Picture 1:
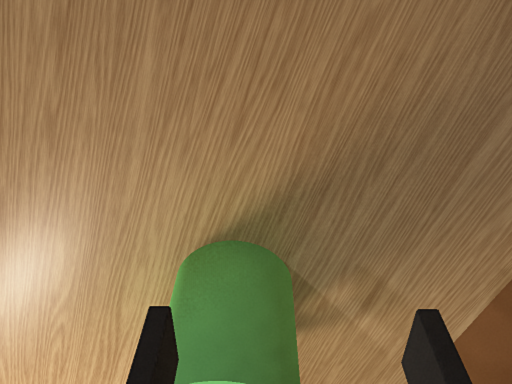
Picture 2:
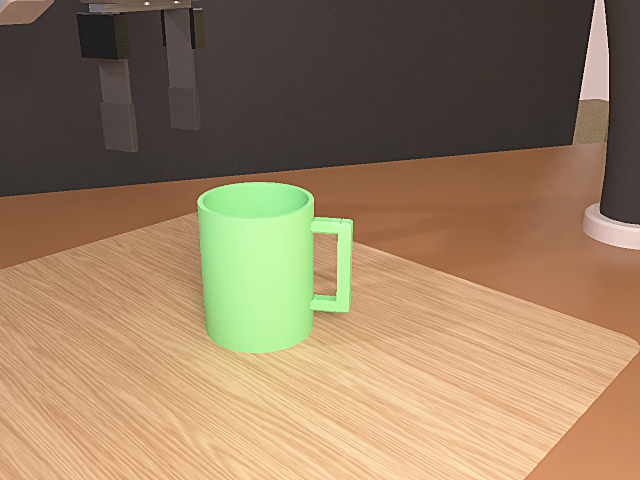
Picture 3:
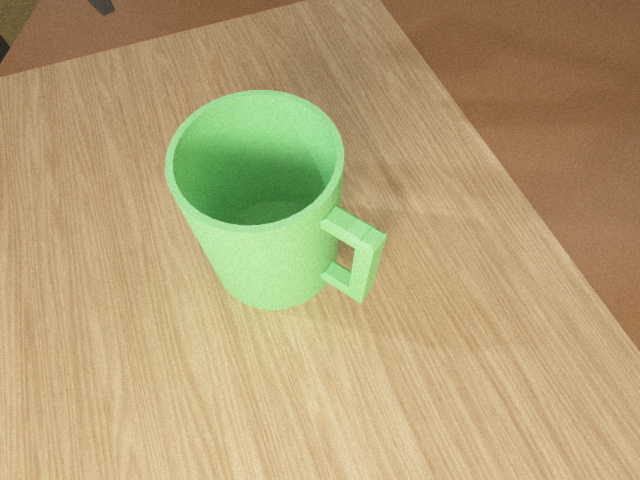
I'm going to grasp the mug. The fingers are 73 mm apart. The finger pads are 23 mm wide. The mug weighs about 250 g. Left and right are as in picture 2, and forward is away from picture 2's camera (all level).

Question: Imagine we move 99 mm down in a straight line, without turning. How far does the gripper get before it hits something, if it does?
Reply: All the way
